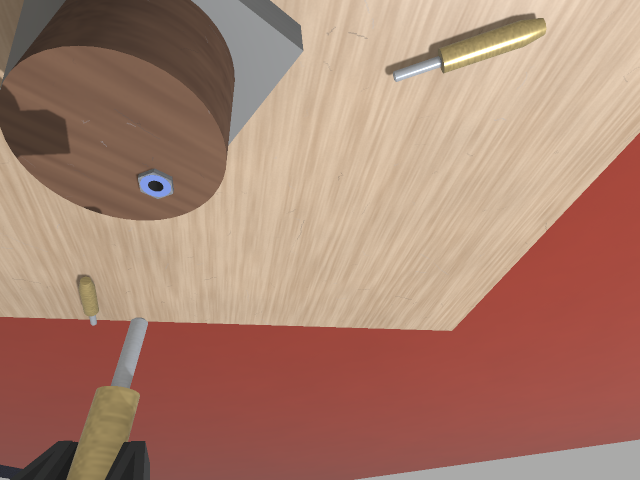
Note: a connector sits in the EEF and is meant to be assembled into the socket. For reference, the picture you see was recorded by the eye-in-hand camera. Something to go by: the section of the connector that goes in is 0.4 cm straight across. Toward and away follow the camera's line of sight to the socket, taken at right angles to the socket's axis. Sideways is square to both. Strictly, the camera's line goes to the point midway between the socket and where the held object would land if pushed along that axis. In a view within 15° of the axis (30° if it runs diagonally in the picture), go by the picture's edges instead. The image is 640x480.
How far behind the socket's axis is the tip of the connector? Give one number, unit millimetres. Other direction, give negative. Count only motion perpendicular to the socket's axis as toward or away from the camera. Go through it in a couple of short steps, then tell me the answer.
Tip at (140, 320), socket at (155, 186)
Gap along the axis ≈ 37.1 mm
Pushed straight in, it lands at (164, 211)
Its miss has a component of 22.4 px away from the viewer
Scale that way ≈ 2.34 px/mm
Offset = 22.4 / 2.34 = 9.6 mm
=> 9.6

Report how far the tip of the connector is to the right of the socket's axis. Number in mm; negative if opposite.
3.9

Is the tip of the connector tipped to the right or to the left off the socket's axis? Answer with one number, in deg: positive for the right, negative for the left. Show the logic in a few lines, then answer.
Tip at (140, 320)
30 mm back along its center line: (100, 453)
If it were straight, that would be at (110, 453)
The difference has a component of 9.9 px to the left
At about 5.42 px/mm, that's 9.9 / 5.42 = 1.8 mm
Its tail end leans asin(1.8 / 30) = 3° that way, so its tip points to the right
=> 3
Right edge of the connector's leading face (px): (146, 321)
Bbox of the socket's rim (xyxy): [147, 180, 163, 191]
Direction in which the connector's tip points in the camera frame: [0.00, -0.77, 0.63]
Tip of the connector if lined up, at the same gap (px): (127, 297)
